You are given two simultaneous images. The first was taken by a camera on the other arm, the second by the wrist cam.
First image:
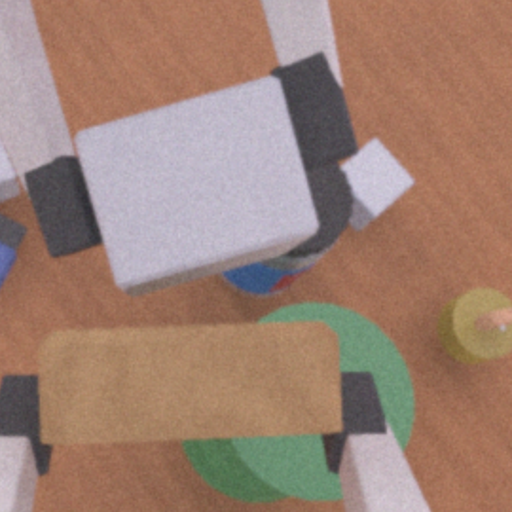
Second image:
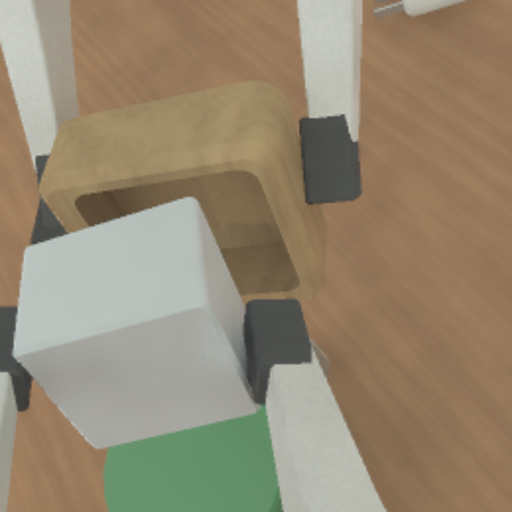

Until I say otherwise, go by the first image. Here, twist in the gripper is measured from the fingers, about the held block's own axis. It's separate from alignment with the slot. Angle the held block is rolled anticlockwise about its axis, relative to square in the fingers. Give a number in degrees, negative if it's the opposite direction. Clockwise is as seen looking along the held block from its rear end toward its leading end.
21
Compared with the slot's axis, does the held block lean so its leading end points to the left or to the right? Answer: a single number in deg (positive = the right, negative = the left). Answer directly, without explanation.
14
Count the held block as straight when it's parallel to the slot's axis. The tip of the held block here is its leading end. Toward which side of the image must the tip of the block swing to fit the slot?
Left
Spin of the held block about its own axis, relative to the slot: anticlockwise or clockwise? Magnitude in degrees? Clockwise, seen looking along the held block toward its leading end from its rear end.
clockwise, 1 deg
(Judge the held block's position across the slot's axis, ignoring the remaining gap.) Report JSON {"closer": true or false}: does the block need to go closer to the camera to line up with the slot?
{"closer": false}
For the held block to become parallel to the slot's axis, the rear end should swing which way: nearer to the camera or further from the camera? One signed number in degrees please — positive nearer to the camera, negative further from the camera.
-4
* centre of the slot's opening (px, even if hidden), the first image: (175, 333)
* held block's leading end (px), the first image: (212, 269)
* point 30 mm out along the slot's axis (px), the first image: (169, 169)
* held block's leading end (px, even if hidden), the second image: (139, 279)
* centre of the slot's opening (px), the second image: (190, 245)
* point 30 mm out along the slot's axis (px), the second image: (166, 379)
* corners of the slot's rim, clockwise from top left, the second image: (68, 196), (254, 167), (303, 289), (142, 303)
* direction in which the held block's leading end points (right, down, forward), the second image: [-0.03, -0.74, 0.67]
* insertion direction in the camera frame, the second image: [0.17, -0.82, 0.55]
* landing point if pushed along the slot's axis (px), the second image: (149, 234)
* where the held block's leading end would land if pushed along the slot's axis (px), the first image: (215, 330)
